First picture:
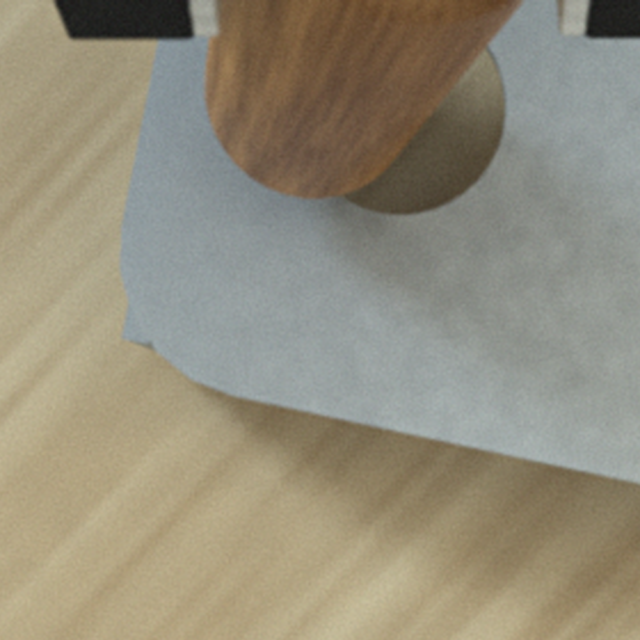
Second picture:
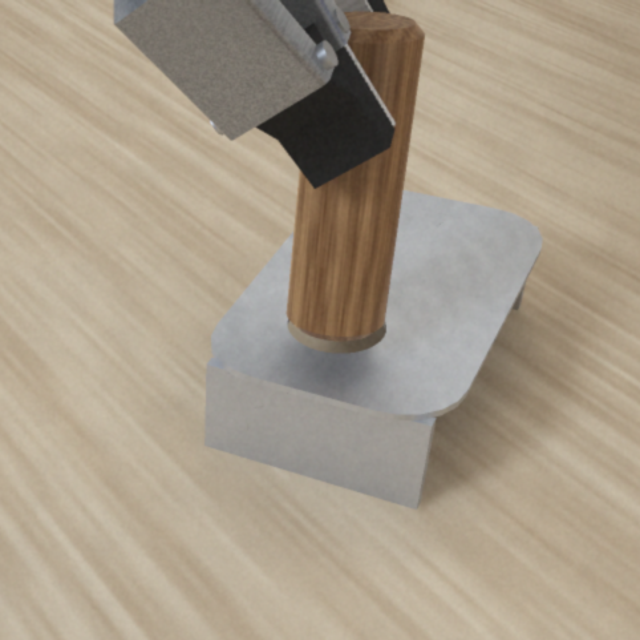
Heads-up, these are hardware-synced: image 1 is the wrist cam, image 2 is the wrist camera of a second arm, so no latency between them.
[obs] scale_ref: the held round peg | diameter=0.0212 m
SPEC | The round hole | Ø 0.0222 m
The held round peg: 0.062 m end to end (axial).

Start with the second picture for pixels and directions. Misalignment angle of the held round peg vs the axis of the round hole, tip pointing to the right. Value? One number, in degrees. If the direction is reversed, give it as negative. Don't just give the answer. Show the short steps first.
Tip at [334, 324]
50 mm back along its center line: [361, 86]
If it were straight, that would be at [357, 100]
The difference has a component of 2.6 px to the right
At about 5.29 px/mm, that's 2.6 / 5.29 = 0.5 mm
Its top leans asin(0.5 / 50) = 1° that way, so its tip points to the left
=> -1

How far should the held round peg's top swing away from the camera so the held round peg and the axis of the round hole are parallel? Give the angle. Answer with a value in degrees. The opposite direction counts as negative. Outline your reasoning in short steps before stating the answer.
Tip at [334, 324]
50 mm back along its center line: [361, 86]
If it were straight, that would be at [357, 100]
The difference has a component of 17.6 px further from the camera
At about 2.16 px/mm, that's 17.6 / 2.16 = 8.1 mm
Its top leans asin(8.1 / 50) = 9° that way, so its tip points nearer to the camera
=> -9

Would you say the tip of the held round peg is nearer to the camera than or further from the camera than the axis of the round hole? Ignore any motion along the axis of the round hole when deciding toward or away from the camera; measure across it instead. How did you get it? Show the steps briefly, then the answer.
The second picture: tip at [334, 324], round hole at [336, 325]
The first picture: tip at [309, 95], round hole at [400, 107]
Let g be the gap along the axis, d the offset away from the second picture's camera, and s the offset to the right in the second picture
s ≈ -0.5 mm
In the second picture it looks 0.2 mm out along the axis: 0.84 g + 0.55 d = 0.2
In the first picture it looks -9.3 mm across the axis (right is positive): 0.99 d + 0.12 s = -9.3
Solving: g = 6.3 mm, d = -9.3 mm
=> Nearer
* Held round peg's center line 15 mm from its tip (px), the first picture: [326, 54]
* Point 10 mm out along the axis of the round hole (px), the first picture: [401, 83]
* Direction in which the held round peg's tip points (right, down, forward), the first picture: [-0.15, -0.07, 0.99]
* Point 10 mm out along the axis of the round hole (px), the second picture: [340, 286]
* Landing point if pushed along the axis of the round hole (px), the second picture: [331, 348]
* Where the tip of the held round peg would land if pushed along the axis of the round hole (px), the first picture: [312, 110]
